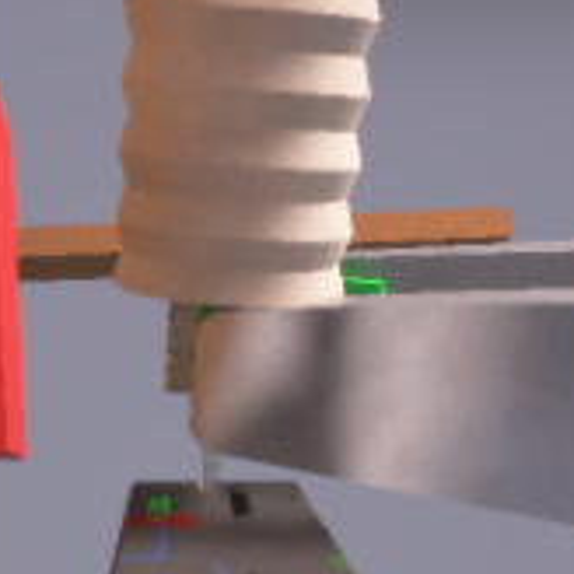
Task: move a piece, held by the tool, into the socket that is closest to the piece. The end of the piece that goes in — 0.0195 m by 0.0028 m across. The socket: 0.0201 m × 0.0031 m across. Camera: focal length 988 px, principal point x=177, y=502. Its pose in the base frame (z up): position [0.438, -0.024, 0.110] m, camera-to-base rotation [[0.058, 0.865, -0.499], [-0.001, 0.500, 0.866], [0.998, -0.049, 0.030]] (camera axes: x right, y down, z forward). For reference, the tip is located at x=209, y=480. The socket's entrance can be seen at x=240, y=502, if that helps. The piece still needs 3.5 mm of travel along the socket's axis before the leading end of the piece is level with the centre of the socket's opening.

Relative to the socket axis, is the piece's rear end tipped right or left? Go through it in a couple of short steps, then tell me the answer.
Tip at x=209, y=480
50 mm back along its center line: x=239, y=125
If it were straight, that would be at x=211, y=129
The difference has a component of 27.7 px right
At about 7.4 px/mm, that's 27.7 / 7.4 = 3.7 mm
Its rear end leans asin(3.7 / 50) = 4° that way, so its tip points left
=> right
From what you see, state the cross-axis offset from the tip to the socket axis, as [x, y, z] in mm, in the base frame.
[-0.1, 0.4, 4.8]
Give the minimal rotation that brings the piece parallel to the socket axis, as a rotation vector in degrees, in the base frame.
[2, -3, -12]
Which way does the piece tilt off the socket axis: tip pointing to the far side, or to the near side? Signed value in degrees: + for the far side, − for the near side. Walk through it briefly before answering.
If it were straight, the piece would be seen about 80° from end-on
It's seen about 68° from end-on
Its rear end leans 80 - 68 = 12° to the near side, so its tip points to the far side
=> 12
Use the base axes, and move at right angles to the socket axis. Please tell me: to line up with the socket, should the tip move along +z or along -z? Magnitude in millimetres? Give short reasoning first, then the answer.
Move right ≈ 4.7 mm, along [0.09, -0.04, 1.00]
Move to the far side ≈ 0.8 mm, along [-0.66, 0.75, 0.09]
z: 4.7 × 1.0 + 0.8 × 0.09 = 4.8 mm
=> 4.8 mm +z
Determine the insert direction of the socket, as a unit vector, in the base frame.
[0.75, 0.67, -0.04]
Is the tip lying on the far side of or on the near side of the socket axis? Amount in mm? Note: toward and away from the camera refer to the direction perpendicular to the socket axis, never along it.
Unclear from this view: probably between 3.0 mm to the near side and 8.0 mm to the far side. A closer look or another angle would help.
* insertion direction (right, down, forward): [0.00, 0.98, 0.20]
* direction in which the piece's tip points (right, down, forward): [-0.07, 0.92, 0.39]
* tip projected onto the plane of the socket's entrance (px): x=209, y=503
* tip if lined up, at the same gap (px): x=240, y=479
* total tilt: 12 deg
